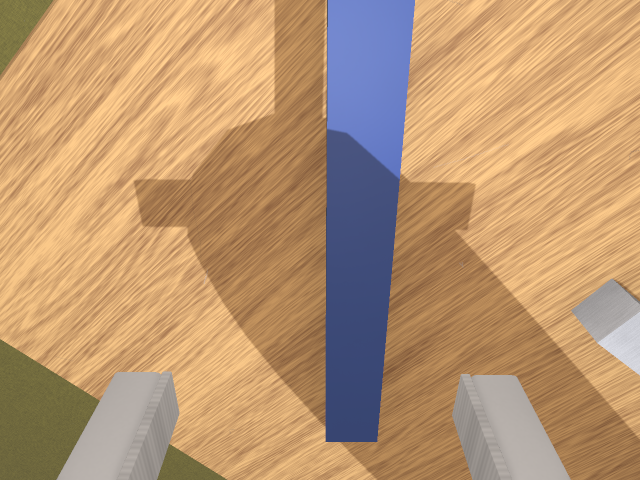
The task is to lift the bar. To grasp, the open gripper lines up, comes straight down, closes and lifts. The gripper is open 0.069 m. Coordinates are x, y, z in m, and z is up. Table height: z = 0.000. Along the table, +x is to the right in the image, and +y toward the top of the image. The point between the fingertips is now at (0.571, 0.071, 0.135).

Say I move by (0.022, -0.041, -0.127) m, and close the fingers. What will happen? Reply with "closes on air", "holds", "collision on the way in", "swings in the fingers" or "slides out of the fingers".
holds

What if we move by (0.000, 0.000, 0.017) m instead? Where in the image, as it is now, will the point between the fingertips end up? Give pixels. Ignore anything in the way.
(315, 452)

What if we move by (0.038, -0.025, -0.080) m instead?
(406, 290)
